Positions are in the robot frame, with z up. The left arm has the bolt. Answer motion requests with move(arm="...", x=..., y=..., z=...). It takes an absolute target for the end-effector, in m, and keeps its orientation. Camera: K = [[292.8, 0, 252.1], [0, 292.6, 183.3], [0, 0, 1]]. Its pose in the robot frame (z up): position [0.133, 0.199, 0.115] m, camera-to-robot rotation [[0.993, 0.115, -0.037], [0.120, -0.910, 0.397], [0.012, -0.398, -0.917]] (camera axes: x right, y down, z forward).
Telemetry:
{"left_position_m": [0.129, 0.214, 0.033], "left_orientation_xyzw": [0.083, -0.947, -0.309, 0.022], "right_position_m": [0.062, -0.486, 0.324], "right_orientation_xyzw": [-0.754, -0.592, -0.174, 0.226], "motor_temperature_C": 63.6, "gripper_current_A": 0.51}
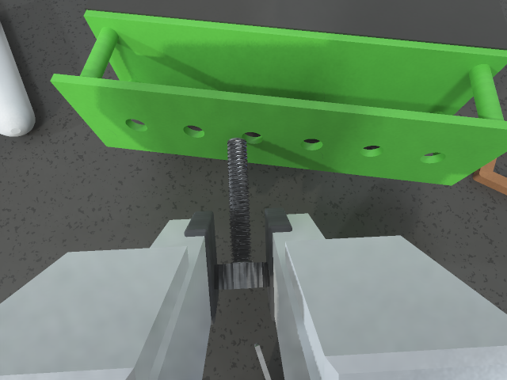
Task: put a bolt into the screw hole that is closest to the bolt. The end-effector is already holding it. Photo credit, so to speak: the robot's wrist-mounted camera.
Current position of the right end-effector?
[0.062, -0.486, 0.324]

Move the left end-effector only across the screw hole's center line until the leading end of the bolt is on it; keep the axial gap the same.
move(arm="left", x=0.133, y=0.214, z=0.032)
